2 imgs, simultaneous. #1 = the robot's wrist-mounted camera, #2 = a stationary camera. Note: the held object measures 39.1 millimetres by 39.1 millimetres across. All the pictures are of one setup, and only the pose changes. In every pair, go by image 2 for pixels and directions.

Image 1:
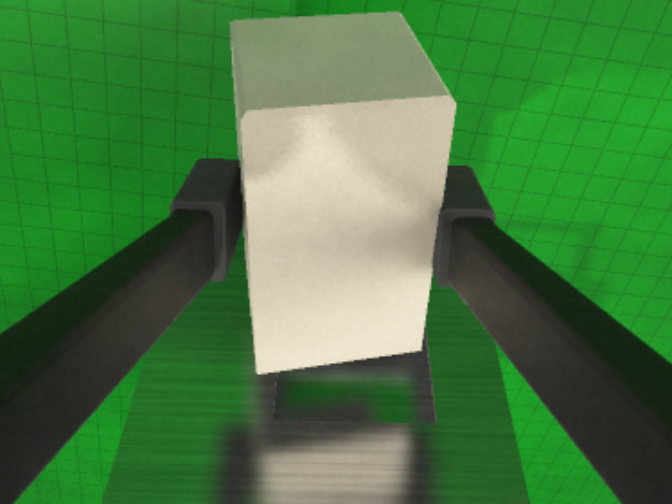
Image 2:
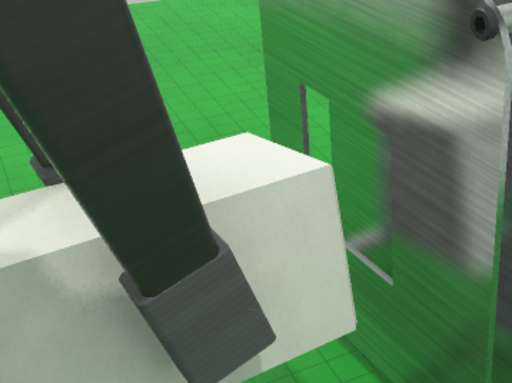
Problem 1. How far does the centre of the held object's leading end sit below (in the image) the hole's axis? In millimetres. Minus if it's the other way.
+7
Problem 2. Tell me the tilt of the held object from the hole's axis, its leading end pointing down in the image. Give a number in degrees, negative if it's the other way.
0
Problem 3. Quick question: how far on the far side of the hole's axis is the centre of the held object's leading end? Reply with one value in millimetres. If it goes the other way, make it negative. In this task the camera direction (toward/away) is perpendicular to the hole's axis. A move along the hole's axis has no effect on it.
-5
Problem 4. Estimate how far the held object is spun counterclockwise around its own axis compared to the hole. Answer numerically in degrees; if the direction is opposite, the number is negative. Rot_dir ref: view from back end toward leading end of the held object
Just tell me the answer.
+11
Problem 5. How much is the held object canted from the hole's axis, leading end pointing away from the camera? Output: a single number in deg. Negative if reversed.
0
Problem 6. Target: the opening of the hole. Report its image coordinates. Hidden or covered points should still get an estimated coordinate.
(345, 182)
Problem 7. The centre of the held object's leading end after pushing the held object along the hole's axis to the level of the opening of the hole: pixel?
(362, 204)
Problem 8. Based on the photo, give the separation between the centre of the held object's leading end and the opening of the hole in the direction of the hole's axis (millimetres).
16 mm

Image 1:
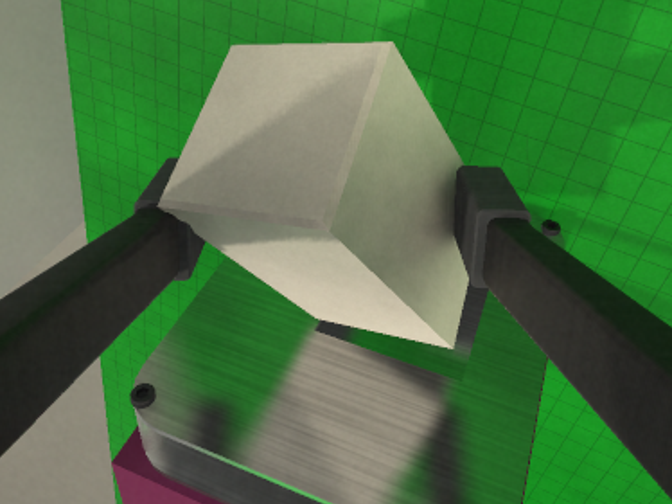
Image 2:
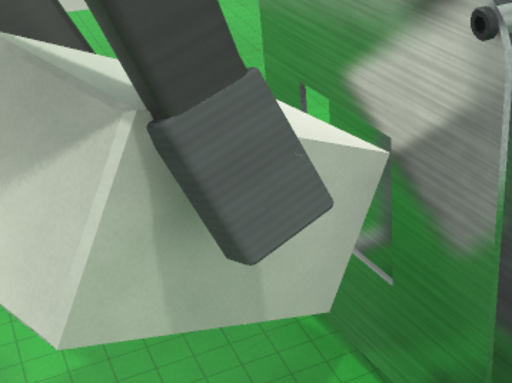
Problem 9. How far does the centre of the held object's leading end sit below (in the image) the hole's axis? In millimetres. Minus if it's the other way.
+1
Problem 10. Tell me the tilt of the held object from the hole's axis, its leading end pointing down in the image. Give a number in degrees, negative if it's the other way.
+14
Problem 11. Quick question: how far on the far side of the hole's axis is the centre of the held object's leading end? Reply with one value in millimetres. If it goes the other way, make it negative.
-3
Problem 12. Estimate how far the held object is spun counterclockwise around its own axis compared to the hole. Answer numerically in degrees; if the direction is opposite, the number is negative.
-2
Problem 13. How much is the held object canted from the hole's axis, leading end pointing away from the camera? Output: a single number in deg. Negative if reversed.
+30
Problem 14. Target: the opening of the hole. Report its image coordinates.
(345, 182)
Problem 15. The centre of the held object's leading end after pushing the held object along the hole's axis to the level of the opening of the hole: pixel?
(350, 182)
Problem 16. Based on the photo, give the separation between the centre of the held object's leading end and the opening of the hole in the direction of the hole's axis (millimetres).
14 mm

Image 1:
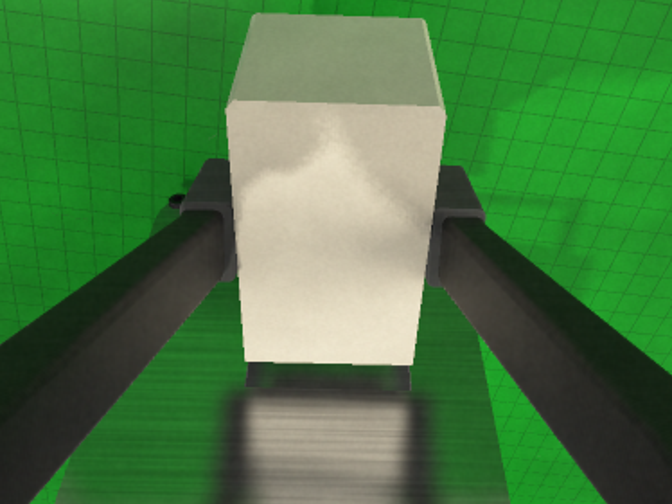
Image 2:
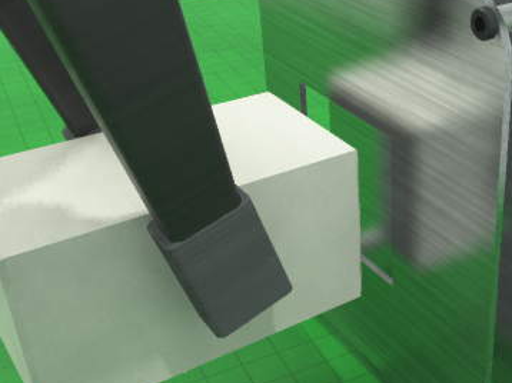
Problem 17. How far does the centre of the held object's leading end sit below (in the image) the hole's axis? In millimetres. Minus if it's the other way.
0
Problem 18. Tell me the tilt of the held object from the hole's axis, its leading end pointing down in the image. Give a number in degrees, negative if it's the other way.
0
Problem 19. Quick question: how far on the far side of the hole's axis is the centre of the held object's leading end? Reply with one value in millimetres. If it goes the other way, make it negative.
0
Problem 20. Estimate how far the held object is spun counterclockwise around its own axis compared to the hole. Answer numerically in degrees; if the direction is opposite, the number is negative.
0
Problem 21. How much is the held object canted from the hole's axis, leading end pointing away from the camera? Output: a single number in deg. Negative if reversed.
0
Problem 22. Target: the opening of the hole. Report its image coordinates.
(345, 182)
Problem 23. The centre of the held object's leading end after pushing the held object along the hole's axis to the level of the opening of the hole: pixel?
(345, 182)
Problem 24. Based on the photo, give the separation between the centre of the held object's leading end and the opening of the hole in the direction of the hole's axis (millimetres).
8 mm

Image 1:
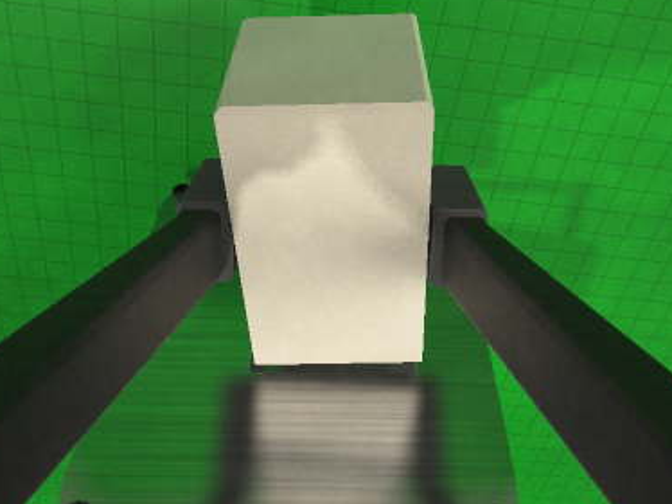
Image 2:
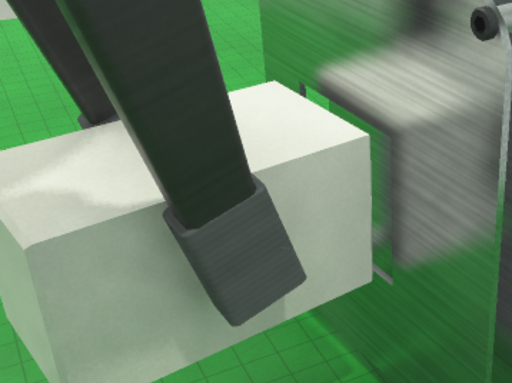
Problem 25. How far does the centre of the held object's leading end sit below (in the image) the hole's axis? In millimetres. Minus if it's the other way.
-2
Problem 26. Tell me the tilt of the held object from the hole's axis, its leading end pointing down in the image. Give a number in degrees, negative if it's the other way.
-1
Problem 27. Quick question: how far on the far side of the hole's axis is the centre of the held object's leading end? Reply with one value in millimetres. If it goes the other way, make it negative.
0
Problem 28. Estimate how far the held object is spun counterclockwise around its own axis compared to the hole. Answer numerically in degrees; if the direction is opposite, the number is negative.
0
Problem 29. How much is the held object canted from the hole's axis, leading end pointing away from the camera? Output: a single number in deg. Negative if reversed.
+2
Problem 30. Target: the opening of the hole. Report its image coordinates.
(345, 182)
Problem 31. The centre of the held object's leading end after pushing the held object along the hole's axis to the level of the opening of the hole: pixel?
(341, 173)
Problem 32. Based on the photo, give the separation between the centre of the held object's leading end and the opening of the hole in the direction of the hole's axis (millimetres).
4 mm

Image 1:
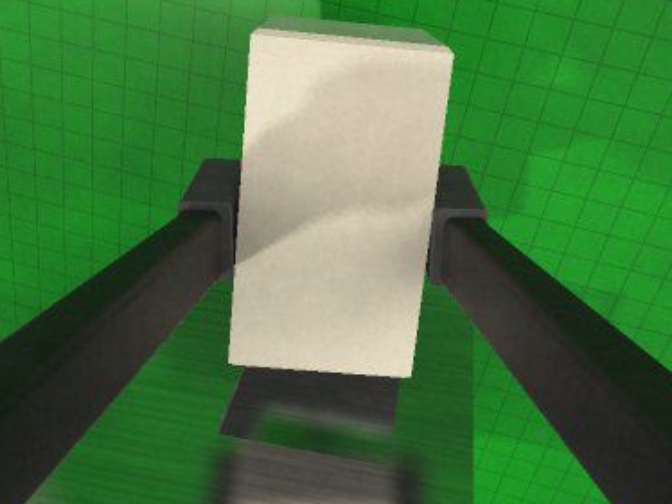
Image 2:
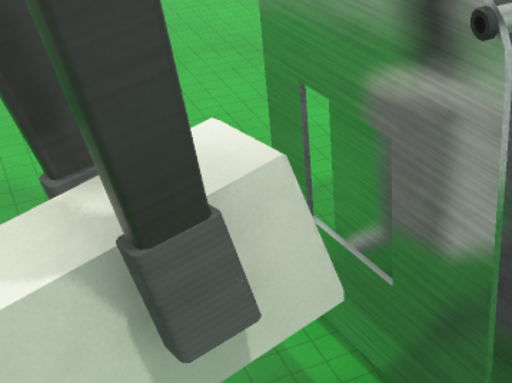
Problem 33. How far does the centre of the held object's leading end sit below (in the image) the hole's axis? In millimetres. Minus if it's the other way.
0
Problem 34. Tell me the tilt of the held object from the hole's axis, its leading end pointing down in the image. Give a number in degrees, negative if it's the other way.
-12
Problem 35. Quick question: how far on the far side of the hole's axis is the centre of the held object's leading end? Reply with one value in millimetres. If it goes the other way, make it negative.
0
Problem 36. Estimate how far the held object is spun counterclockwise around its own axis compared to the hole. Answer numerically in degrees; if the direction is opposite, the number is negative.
+10
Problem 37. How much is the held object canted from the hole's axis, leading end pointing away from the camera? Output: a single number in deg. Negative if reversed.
-8
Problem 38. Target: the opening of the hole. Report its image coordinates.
(345, 182)
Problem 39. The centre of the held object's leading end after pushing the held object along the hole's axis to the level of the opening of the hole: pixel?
(345, 182)
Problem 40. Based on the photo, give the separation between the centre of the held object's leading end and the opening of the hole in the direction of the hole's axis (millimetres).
18 mm
